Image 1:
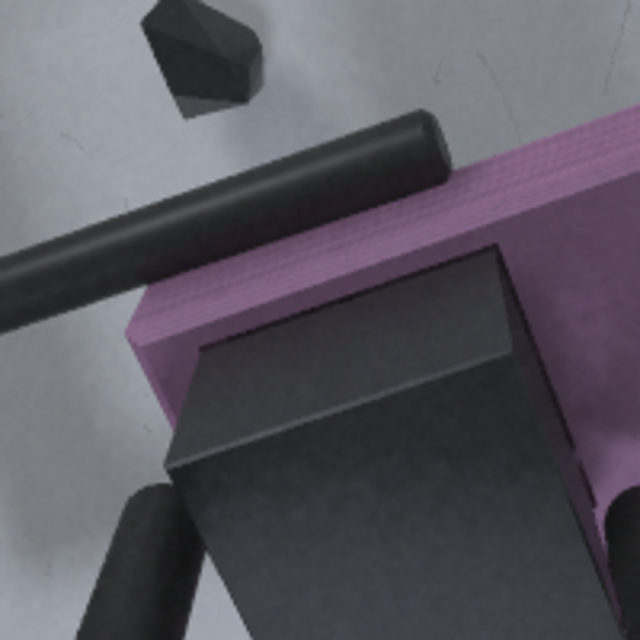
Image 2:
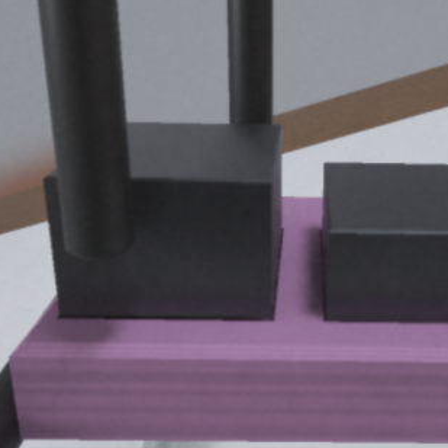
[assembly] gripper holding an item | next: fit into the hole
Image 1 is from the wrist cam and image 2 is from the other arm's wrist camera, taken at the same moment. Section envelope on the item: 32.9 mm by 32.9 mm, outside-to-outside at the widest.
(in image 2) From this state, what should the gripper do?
It's lined up and straight, so guide it straight in.
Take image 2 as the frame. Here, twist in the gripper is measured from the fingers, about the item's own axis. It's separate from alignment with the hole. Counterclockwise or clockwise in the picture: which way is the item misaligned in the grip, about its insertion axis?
counterclockwise
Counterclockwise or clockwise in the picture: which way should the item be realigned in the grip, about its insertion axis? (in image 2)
clockwise
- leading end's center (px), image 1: (401, 430)
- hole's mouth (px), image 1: (402, 428)
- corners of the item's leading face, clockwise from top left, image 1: (201, 351), (493, 248), (592, 505), (318, 593)
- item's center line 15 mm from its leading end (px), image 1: (401, 509)
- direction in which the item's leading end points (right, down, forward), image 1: [0.01, -0.33, 0.94]
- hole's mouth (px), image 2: (188, 266)
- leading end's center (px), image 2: (187, 266)
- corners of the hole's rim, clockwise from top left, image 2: (124, 226), (283, 228), (274, 321), (55, 319)
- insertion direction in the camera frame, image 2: [-0.02, 0.96, 0.28]
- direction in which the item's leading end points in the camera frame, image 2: [-0.02, 0.96, 0.28]
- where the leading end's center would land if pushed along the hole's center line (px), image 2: (187, 267)
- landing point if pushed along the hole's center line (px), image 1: (401, 429)
